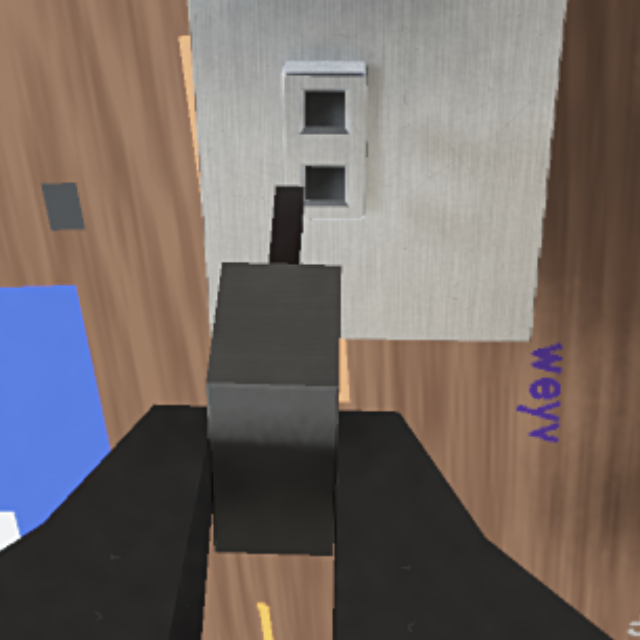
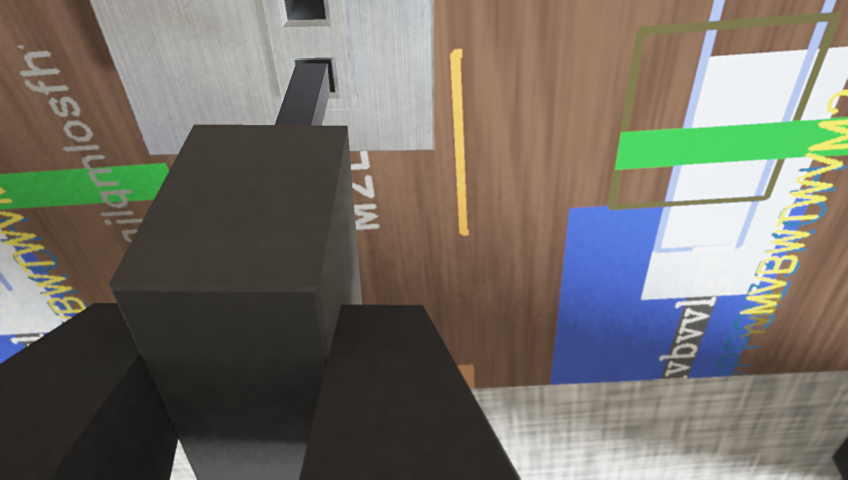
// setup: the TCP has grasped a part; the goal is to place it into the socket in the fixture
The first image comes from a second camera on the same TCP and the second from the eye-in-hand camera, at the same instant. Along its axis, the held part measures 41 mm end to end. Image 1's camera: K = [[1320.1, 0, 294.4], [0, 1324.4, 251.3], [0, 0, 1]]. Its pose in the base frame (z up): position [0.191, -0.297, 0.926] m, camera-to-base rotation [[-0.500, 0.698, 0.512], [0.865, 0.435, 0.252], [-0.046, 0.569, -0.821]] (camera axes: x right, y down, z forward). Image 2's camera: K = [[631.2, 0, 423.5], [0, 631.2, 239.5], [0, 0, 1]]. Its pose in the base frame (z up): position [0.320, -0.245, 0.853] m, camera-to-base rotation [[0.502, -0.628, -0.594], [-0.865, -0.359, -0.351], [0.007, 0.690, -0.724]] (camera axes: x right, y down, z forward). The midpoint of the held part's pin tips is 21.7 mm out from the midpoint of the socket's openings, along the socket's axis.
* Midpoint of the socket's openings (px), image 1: [324, 149]
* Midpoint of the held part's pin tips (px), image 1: [289, 236]
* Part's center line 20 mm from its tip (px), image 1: [282, 340]
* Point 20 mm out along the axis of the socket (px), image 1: [320, 228]
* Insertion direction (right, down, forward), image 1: [0.05, -0.57, 0.82]
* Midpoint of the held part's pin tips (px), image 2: [318, 122]
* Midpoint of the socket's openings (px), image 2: [309, 42]
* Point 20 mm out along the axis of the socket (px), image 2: [289, 116]
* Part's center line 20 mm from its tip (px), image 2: [292, 225]
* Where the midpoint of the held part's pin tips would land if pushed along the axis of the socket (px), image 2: [335, 41]
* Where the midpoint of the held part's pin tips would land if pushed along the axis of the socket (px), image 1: [297, 150]
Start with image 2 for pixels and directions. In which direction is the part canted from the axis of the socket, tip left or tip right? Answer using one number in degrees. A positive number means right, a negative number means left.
1
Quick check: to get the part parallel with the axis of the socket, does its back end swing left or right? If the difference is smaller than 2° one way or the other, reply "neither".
neither
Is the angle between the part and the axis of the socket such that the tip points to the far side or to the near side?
Far side
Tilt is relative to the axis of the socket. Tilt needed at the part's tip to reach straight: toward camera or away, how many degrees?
Toward, 2°
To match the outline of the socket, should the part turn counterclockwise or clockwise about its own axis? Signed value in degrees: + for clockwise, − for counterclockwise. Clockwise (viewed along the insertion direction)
-1
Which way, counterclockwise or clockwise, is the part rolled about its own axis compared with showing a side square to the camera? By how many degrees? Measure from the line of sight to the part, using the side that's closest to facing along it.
Counterclockwise, 18°
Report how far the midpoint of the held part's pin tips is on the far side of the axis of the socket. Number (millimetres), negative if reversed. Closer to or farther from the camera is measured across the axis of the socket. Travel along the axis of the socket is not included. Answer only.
-1.4
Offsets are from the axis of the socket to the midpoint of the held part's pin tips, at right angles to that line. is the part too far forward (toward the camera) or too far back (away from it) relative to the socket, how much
too far forward, 1.4 mm
